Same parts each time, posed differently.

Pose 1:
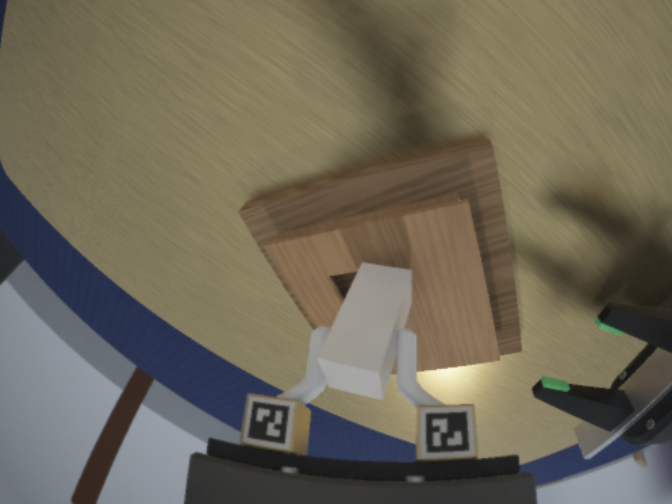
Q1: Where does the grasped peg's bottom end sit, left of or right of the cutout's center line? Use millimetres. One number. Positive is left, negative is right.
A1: -10.9

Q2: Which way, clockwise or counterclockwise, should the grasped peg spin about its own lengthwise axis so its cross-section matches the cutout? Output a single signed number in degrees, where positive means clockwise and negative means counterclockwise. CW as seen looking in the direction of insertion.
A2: -16

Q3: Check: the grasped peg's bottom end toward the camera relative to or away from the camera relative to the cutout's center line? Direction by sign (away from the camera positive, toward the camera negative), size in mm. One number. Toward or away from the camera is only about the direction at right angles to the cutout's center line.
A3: -11.3

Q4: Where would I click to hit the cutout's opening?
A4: (358, 290)

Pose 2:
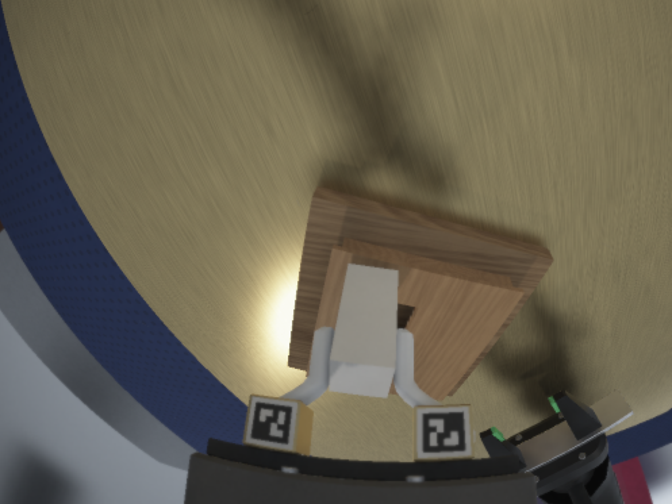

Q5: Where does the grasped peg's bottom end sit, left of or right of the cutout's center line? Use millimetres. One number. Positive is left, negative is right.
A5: 8.5

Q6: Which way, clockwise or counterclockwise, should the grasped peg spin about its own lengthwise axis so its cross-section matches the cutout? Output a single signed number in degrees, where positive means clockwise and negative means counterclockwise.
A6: 8

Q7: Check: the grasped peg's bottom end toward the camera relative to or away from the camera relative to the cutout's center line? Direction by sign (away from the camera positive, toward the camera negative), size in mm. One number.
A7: -22.1

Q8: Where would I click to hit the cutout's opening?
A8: (388, 318)

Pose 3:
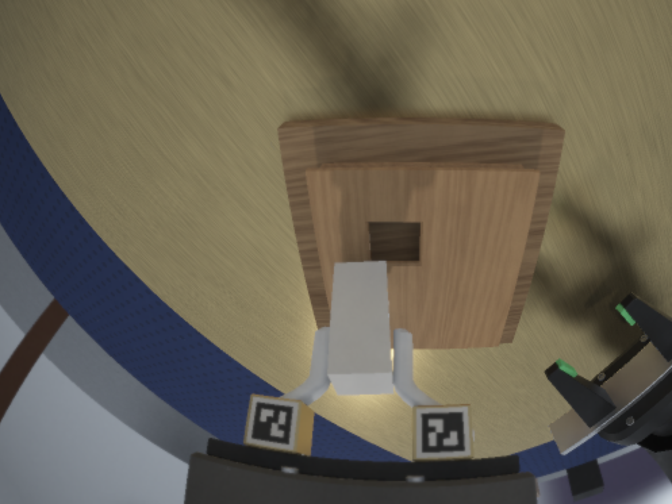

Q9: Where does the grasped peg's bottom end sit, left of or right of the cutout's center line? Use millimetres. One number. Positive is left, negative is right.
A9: 11.1

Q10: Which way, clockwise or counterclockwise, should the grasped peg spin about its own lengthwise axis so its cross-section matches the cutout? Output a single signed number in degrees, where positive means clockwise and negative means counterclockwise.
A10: 0

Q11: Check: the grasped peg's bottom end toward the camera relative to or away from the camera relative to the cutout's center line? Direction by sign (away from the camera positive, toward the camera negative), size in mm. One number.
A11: 12.6

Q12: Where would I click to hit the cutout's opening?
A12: (394, 244)

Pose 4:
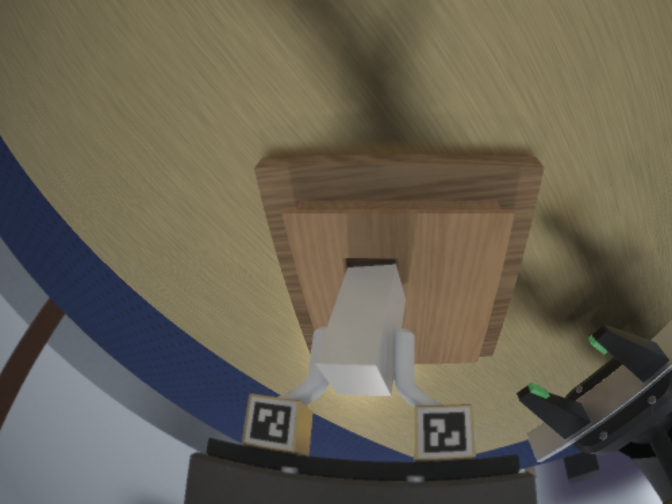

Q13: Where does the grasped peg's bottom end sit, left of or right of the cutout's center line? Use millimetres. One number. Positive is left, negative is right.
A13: -2.5

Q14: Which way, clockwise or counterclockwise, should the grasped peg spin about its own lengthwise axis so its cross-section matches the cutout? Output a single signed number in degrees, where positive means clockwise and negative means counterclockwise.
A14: 11

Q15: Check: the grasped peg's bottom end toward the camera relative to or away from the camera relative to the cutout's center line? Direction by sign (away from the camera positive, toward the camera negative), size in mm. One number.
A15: 0.3

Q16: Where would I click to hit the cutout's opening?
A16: (371, 278)

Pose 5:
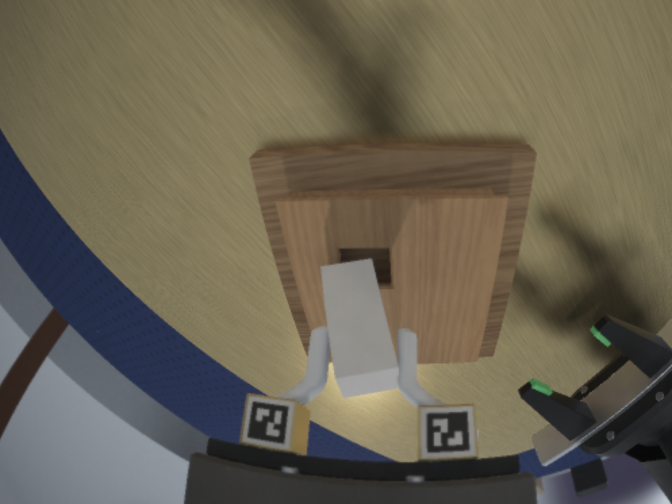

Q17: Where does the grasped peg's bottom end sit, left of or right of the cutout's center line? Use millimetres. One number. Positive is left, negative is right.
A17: 6.1

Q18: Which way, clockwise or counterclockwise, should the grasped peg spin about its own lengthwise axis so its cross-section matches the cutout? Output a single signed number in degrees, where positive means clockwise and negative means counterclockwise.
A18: -1

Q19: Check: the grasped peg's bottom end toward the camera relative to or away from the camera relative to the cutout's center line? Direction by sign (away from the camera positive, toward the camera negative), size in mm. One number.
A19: 2.4

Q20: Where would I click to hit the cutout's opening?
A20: (365, 269)

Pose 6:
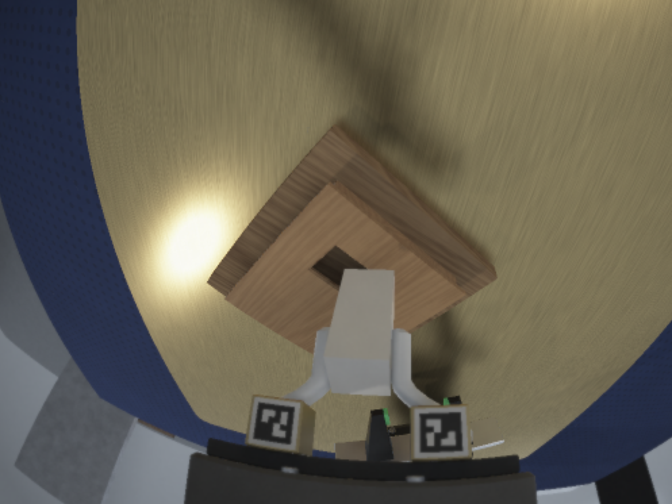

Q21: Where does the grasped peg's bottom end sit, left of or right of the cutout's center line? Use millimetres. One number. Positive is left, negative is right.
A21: -14.6

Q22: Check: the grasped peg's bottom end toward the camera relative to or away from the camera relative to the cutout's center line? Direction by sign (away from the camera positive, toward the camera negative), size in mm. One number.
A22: -9.7

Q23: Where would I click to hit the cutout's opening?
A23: (339, 270)
